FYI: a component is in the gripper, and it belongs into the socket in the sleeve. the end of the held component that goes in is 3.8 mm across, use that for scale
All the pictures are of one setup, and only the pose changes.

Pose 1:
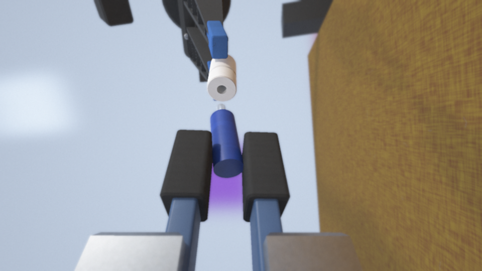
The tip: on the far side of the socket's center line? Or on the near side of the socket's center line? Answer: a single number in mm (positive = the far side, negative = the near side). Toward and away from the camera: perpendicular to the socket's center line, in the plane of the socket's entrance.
1.3

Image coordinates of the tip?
(220, 107)

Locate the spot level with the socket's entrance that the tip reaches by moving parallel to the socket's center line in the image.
(222, 92)

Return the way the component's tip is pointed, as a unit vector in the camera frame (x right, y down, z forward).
[-0.14, -0.69, 0.71]

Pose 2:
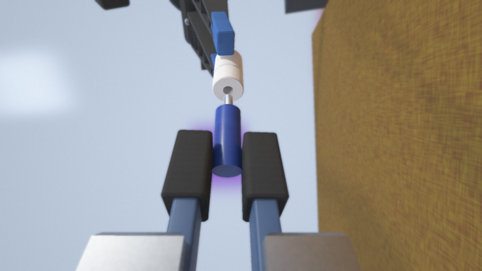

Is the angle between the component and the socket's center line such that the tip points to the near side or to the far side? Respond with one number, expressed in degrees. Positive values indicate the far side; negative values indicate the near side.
-7

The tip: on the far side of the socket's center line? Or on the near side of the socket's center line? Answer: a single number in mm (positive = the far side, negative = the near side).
-1.8

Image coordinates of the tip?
(228, 97)

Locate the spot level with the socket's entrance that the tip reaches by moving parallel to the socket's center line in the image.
(228, 86)

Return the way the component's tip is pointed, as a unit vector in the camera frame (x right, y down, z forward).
[-0.02, -0.83, 0.56]

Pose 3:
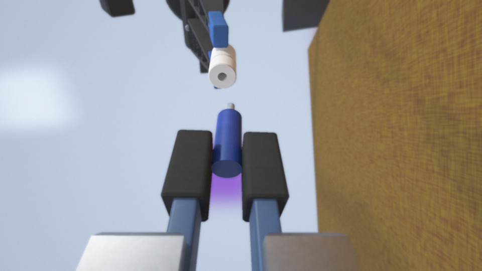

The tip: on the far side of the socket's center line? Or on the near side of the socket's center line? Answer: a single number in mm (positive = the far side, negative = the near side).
1.4

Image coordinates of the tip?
(230, 106)

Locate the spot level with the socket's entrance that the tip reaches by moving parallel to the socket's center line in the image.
(230, 80)

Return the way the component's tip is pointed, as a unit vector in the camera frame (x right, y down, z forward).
[0.00, -0.71, 0.71]
